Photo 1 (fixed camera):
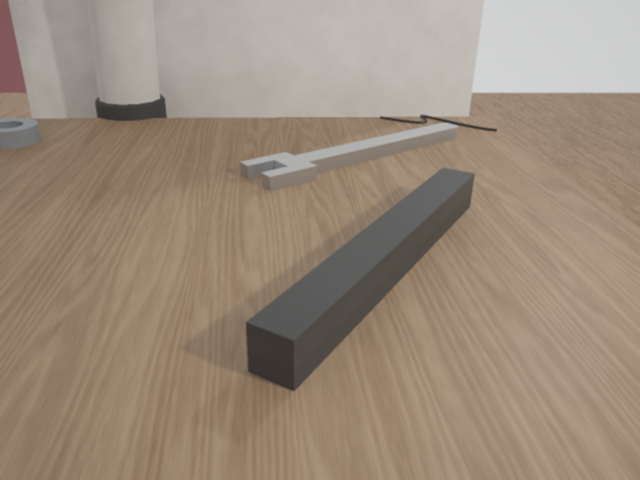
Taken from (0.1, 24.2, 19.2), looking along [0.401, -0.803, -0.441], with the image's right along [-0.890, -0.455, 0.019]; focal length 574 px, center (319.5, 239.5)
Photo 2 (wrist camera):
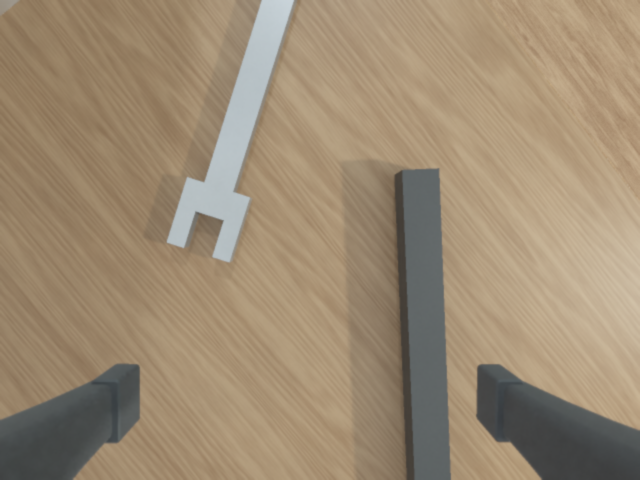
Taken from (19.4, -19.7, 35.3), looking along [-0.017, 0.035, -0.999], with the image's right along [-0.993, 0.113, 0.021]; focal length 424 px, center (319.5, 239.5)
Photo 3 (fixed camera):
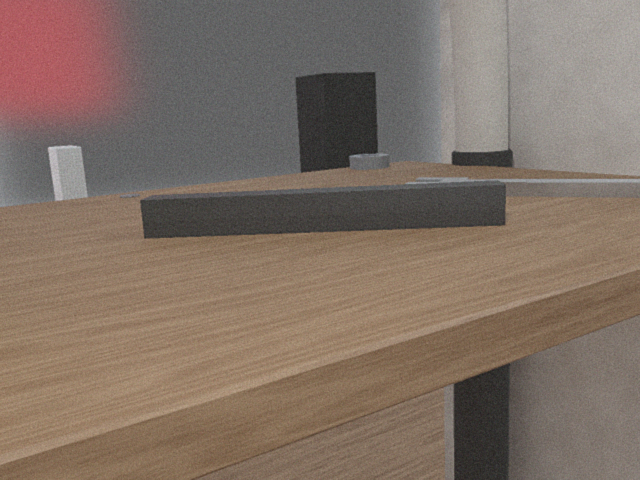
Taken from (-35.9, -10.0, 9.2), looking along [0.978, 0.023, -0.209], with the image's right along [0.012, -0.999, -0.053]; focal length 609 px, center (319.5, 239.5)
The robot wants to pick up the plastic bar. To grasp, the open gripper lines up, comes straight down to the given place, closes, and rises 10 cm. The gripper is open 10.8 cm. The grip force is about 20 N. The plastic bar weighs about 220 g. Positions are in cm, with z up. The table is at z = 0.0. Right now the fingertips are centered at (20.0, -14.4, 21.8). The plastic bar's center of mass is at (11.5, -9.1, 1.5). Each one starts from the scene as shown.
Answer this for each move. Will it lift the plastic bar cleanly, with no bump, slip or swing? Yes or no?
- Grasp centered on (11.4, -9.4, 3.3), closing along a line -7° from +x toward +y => No
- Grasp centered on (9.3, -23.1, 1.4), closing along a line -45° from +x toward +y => No
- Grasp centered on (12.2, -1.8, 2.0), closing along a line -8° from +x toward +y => Yes
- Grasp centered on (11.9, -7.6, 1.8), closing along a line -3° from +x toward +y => Yes
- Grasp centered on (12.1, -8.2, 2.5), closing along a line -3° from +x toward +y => Yes
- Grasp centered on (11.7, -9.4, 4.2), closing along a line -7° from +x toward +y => No
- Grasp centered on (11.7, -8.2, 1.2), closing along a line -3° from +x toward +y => Yes
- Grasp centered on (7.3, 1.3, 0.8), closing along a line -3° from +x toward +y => No
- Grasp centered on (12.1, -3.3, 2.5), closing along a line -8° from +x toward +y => Yes
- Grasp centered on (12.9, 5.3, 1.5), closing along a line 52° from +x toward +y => No
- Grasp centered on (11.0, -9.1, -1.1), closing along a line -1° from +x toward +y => No
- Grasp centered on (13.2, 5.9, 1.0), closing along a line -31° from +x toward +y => No
